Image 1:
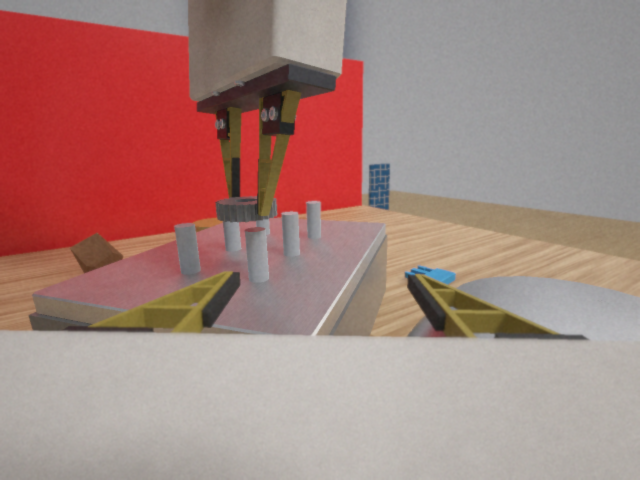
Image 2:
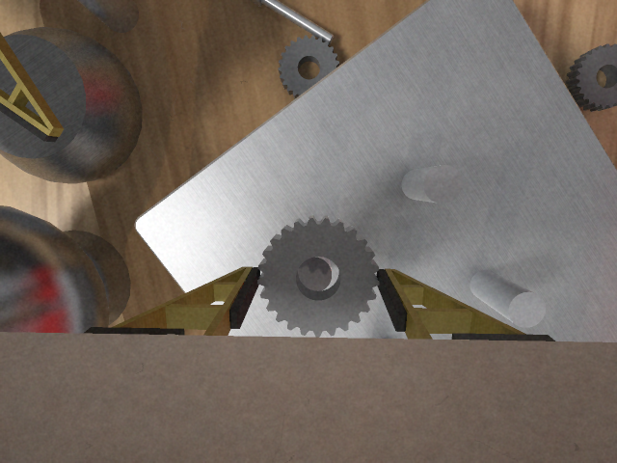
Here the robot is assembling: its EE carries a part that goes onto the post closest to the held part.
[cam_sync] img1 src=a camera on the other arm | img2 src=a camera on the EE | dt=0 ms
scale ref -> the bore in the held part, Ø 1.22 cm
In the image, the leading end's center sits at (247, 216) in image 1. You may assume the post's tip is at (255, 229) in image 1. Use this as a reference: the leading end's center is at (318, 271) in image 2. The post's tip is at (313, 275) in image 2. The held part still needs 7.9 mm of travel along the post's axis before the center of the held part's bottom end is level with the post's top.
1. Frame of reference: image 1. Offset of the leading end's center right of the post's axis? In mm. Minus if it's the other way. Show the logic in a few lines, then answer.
Leading end at (247, 216), post at (255, 229)
Gap along the axis ≈ 7.9 mm
Pushed straight on, it lands at (248, 229)
Its miss has a component of 6.4 px left
Scale that way ≈ 1.79 px/mm
Offset = 6.4 / 1.79 = 3.6 mm
Answer: -3.6
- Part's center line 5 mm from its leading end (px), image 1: (246, 207)
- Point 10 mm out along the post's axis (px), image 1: (253, 212)
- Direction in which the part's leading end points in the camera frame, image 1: [0.02, 0.96, 0.27]
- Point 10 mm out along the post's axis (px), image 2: (312, 283)
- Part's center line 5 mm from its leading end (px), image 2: (318, 275)
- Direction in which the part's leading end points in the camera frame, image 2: [0.01, -0.13, 0.99]
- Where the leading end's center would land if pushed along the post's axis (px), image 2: (318, 265)

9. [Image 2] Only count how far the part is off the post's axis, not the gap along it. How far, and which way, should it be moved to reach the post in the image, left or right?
1.6 mm left

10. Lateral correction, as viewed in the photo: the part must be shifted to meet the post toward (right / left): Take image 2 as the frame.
Left
